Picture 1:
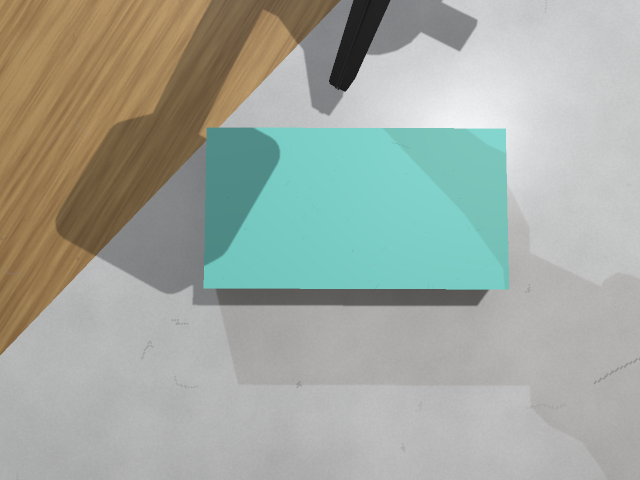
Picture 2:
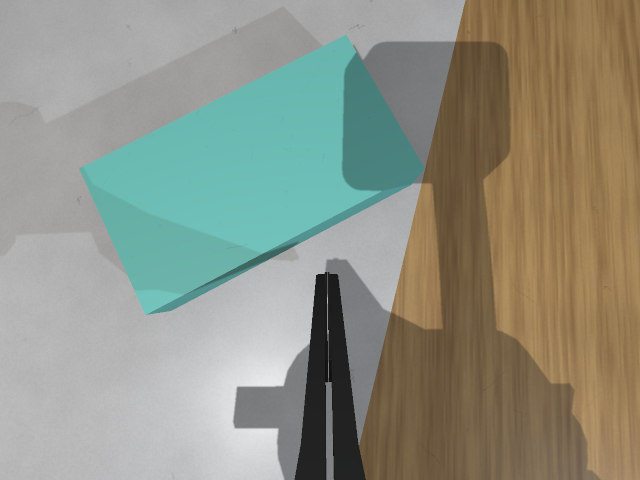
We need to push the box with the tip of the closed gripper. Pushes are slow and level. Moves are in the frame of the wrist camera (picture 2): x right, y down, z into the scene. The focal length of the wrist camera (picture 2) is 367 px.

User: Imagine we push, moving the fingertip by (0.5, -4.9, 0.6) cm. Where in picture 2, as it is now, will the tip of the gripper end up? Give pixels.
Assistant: (341, 147)

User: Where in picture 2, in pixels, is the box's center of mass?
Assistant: (255, 177)

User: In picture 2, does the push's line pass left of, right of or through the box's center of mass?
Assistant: Right of it

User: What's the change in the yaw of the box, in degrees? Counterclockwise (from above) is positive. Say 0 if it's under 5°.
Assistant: 25

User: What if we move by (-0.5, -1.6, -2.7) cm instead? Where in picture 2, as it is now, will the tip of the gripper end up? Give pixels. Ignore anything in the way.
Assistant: (311, 235)

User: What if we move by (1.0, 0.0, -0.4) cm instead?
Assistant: (357, 283)
